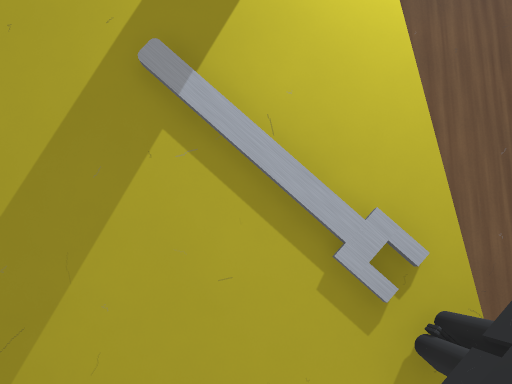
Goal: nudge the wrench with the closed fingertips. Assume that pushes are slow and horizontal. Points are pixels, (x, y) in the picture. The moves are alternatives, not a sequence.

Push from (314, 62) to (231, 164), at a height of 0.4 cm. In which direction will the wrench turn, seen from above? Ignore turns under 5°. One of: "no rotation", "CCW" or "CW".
CCW

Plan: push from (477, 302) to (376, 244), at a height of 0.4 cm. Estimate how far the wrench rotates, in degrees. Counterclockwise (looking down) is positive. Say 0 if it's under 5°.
0

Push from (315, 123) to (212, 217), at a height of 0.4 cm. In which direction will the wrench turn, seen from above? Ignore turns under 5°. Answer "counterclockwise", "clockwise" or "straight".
counterclockwise

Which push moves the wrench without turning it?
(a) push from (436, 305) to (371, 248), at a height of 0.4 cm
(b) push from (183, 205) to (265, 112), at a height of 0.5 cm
(a)

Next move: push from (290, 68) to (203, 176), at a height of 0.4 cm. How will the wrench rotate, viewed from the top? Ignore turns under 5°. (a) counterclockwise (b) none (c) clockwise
a

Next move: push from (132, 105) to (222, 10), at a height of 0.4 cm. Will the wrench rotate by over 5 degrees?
Yes

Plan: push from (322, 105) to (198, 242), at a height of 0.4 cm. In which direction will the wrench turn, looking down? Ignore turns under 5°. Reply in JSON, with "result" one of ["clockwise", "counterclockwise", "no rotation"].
{"result": "counterclockwise"}

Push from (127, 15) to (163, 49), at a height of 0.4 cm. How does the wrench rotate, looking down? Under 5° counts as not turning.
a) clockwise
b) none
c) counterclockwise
b

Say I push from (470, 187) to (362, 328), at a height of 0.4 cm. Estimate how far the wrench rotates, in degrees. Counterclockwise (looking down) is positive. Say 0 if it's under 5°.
-30
